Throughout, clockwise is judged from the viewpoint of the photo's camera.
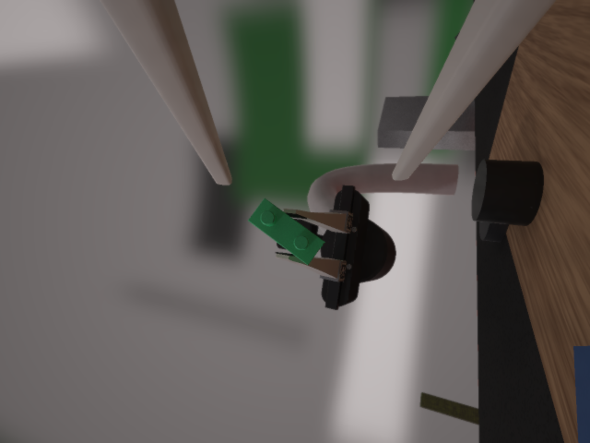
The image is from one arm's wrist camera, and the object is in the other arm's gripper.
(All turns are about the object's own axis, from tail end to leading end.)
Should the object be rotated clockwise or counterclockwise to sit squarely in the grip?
Counterclockwise
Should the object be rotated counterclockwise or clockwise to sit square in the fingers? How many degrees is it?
Counterclockwise, 28°
